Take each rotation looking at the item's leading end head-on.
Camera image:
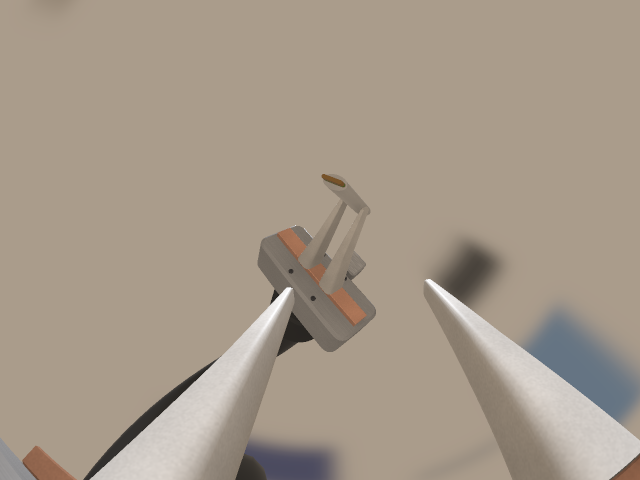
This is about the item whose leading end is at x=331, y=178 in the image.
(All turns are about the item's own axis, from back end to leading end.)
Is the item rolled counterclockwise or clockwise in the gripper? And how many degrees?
counterclockwise, 19°

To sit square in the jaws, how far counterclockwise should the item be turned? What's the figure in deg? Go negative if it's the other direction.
-19
